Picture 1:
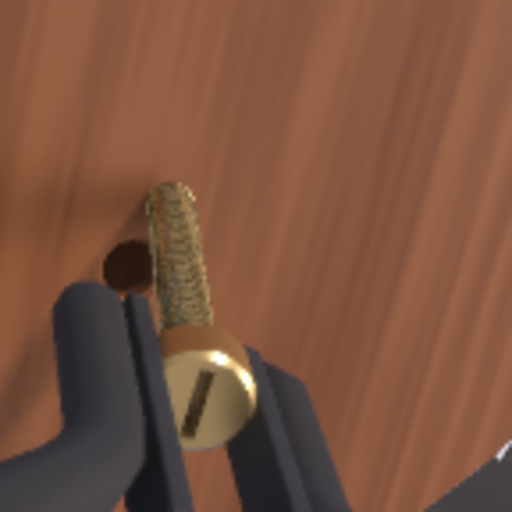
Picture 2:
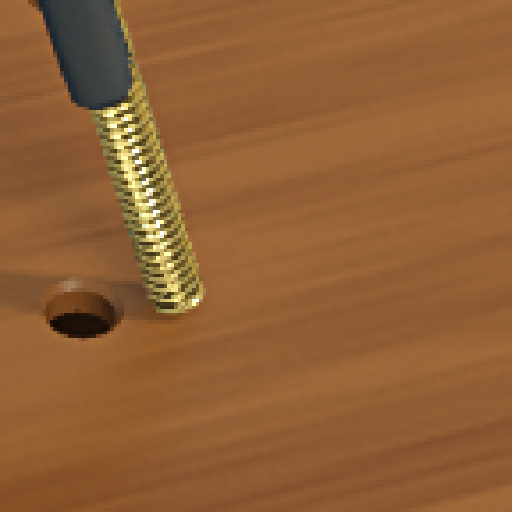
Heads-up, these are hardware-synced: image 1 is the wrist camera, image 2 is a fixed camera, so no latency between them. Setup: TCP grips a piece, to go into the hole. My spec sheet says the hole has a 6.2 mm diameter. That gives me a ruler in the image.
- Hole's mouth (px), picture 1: (131, 270)
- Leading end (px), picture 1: (170, 201)
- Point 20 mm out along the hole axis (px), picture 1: (186, 326)
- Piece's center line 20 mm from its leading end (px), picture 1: (182, 290)
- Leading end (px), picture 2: (177, 297)
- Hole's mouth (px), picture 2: (80, 308)
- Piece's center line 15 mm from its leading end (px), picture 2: (137, 165)
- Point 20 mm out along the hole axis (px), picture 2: (93, 135)
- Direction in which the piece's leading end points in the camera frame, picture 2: [0.31, 0.76, 0.57]
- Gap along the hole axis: 1 mm
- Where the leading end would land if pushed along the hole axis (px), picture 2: (176, 304)
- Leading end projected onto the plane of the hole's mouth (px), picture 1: (168, 200)
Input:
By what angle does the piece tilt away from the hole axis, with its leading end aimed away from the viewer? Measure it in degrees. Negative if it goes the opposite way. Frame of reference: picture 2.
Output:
-2.8
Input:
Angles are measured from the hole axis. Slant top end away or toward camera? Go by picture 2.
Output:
toward
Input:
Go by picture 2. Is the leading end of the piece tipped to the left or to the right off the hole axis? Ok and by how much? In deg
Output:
17.0 degrees right
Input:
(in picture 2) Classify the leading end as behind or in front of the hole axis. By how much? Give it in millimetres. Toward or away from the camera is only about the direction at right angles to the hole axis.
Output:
2 mm behind
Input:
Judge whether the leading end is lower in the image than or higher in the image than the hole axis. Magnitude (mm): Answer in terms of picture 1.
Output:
7 mm higher
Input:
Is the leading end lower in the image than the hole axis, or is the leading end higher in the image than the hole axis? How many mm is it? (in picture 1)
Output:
7 mm higher
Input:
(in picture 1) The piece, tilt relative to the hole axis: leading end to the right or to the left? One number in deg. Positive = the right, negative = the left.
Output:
12.7
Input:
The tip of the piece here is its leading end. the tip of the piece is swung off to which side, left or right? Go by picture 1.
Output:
right
